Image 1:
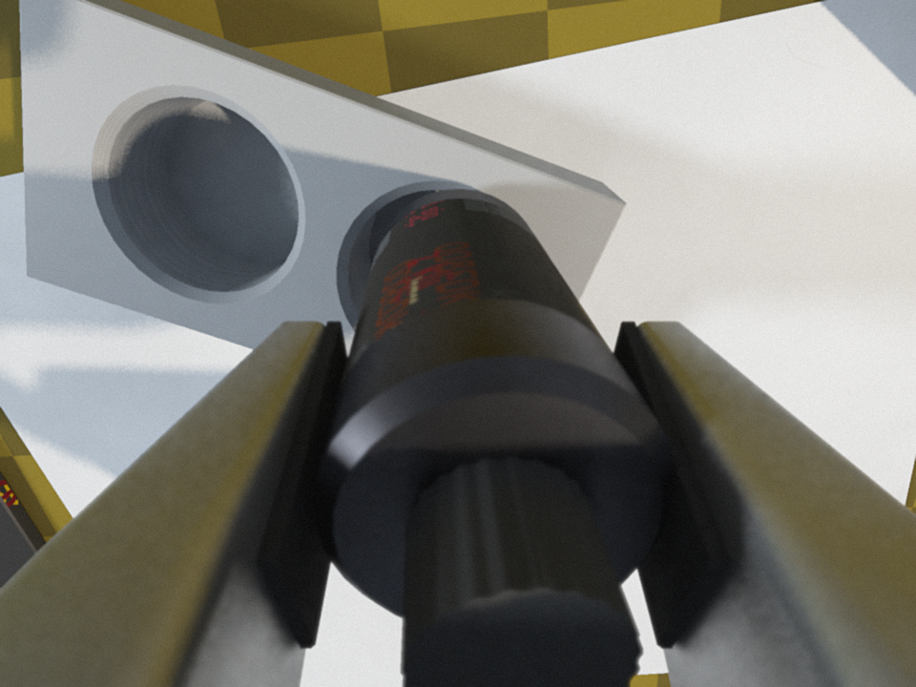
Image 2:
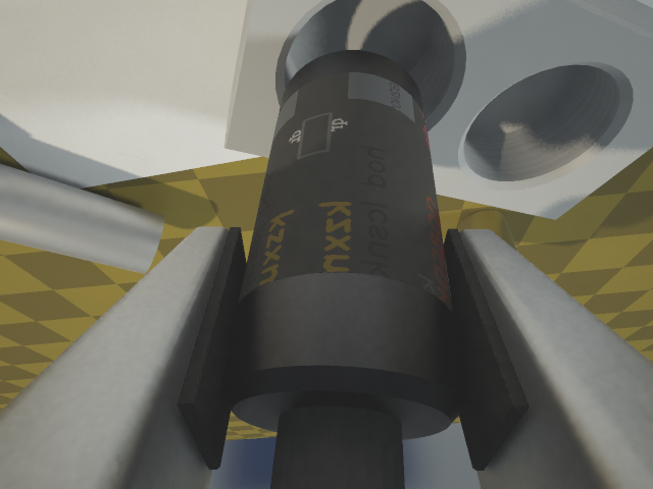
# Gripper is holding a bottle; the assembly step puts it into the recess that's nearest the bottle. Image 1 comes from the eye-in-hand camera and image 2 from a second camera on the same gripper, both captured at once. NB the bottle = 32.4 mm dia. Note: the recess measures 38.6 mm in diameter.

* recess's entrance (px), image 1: [437, 286]
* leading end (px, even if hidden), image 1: [457, 270]
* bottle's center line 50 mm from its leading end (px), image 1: [481, 419]
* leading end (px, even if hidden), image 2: [351, 114]
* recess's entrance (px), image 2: [369, 86]
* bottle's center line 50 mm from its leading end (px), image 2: [343, 309]
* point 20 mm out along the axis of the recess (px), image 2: [381, 147]
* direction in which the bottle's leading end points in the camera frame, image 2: [0.06, -0.81, 0.58]
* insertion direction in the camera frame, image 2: [-0.06, -0.83, 0.56]
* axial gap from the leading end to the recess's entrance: 3.5 mm
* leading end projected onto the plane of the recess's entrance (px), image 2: [349, 104]
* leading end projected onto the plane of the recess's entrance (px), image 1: [458, 265]
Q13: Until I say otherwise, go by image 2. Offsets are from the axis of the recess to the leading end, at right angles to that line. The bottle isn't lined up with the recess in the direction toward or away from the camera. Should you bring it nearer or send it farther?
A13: Nearer
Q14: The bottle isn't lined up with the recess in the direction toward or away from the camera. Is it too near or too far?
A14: Too far
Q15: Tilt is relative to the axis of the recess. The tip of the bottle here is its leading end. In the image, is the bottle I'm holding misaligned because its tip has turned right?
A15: Yes
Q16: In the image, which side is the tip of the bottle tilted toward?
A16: Right
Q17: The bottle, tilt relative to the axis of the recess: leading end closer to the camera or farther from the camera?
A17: farther
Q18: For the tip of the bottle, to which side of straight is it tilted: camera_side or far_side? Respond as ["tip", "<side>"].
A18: ["tip", "far_side"]
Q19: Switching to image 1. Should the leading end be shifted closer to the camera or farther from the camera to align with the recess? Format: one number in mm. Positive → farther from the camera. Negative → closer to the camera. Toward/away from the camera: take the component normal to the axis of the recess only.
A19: 5.6
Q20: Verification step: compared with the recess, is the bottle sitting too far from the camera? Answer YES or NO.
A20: NO
